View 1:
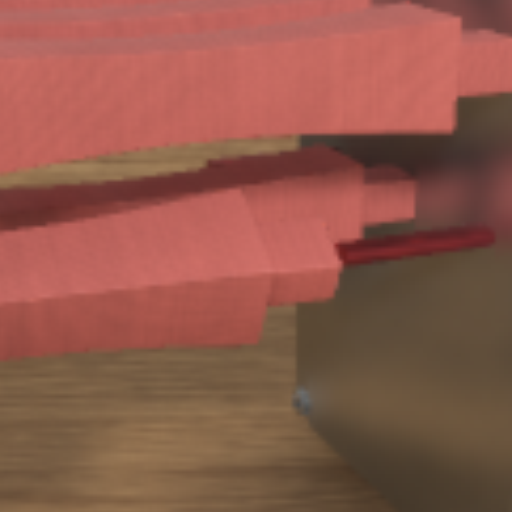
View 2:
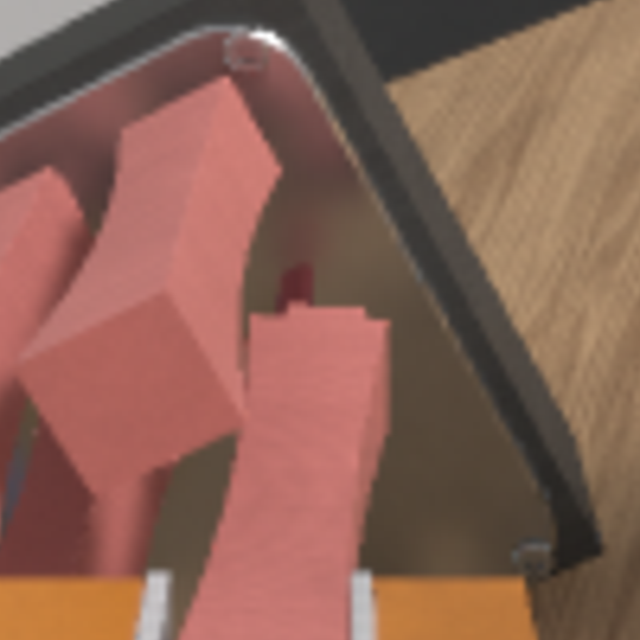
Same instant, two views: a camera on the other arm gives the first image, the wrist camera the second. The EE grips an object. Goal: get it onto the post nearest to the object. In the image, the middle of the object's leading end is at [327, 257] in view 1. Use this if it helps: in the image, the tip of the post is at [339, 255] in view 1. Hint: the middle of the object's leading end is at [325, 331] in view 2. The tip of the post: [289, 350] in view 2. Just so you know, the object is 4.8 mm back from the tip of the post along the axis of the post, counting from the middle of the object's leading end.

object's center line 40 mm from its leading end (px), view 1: [36, 292]
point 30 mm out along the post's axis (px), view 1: [138, 283]
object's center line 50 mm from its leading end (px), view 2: [287, 568]
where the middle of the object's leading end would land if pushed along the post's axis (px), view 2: [326, 315]
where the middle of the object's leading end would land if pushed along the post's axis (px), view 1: [359, 253]

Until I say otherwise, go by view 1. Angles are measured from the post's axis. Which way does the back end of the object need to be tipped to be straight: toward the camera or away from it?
The back end needs to be tipped toward the camera.

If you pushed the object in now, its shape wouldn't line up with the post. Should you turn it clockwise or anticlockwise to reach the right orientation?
Turn it anticlockwise.

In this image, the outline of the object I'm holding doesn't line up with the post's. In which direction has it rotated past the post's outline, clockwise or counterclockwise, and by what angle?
Clockwise, 28°.

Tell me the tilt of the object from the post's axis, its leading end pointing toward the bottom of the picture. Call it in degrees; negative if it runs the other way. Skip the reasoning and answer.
+1

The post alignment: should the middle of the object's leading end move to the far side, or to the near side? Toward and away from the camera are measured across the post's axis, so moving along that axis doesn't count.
far side

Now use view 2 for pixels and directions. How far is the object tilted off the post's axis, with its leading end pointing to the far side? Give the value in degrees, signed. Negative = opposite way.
-2

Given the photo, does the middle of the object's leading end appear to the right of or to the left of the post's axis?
right

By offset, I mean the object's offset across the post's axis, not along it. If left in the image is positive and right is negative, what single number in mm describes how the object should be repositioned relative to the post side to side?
+4 mm
